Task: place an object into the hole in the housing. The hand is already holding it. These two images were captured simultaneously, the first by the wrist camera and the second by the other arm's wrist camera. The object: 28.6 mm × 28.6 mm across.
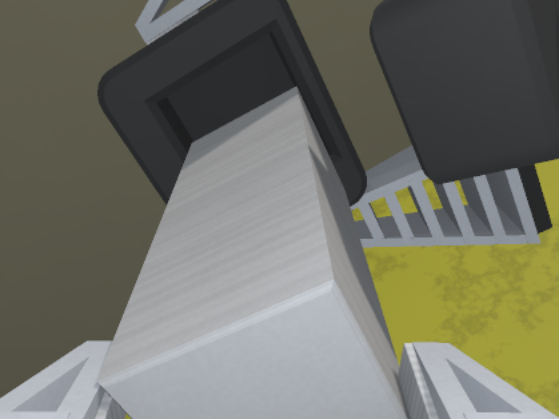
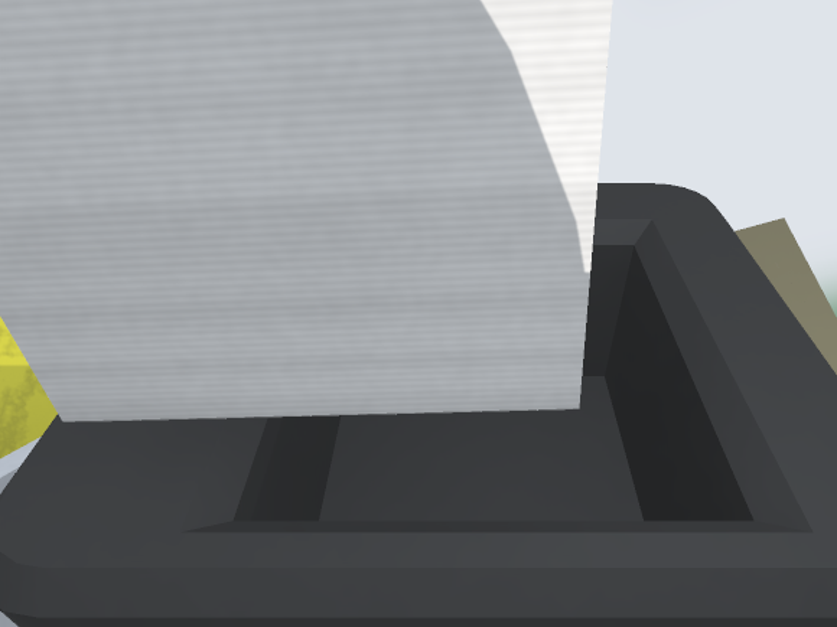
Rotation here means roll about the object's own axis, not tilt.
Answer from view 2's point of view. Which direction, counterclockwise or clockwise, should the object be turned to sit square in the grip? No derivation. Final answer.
Clockwise
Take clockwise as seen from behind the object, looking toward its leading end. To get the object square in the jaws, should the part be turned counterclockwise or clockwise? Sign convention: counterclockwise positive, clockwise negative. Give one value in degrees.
-28
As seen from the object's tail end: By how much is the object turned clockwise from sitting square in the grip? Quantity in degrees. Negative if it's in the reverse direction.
-28
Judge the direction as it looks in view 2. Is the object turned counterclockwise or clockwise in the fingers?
Counterclockwise
